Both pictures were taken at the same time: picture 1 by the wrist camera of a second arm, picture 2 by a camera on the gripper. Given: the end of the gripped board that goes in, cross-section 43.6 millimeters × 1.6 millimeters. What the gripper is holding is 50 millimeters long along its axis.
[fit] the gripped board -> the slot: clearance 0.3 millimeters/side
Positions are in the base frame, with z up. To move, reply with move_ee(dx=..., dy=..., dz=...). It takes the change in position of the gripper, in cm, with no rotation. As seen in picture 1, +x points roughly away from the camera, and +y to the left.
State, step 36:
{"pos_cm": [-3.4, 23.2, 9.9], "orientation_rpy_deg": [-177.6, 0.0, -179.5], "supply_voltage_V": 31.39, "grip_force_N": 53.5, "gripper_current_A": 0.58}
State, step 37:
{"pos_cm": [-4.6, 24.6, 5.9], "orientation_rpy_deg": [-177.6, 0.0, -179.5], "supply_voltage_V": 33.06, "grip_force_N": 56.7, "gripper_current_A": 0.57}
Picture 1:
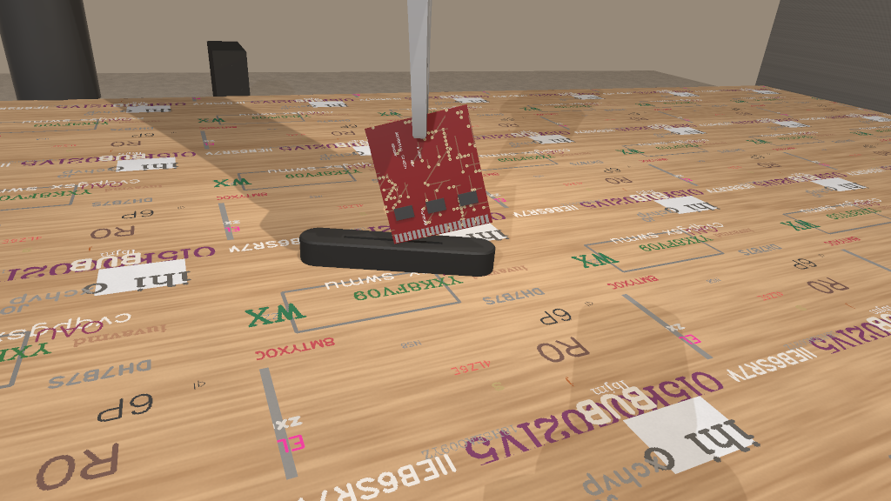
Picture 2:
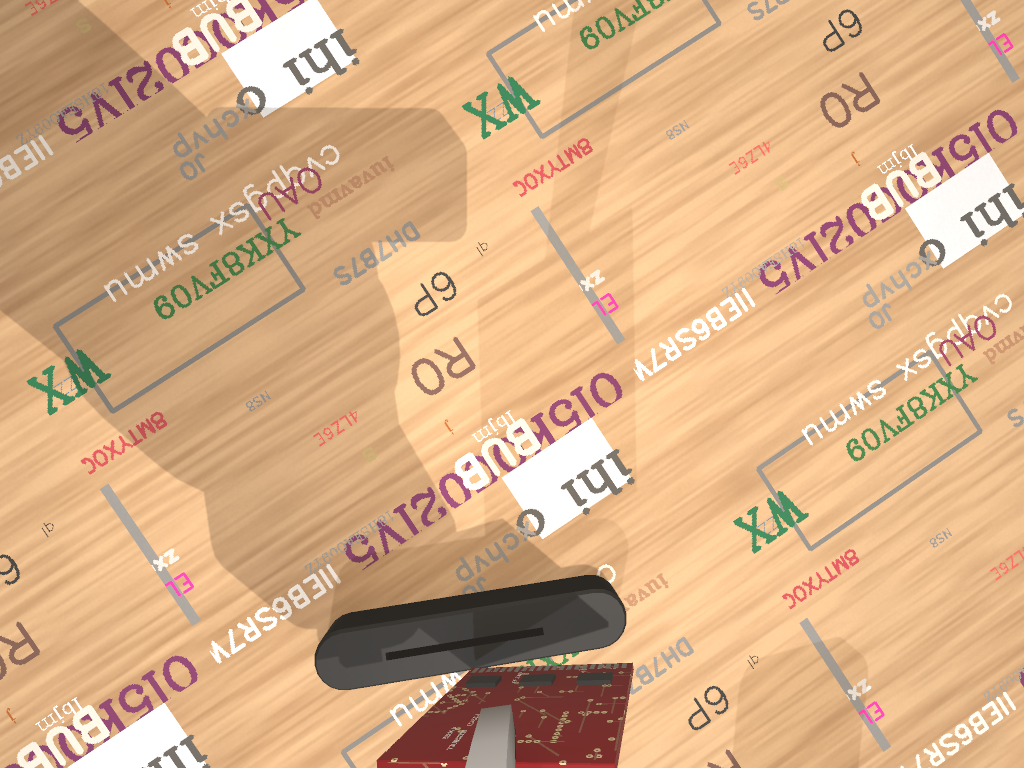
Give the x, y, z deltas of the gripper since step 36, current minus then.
[-1.2, 1.4, -4.0]
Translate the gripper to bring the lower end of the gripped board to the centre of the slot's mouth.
move_ee(dx=0.6, dy=2.2, dz=-0.8)
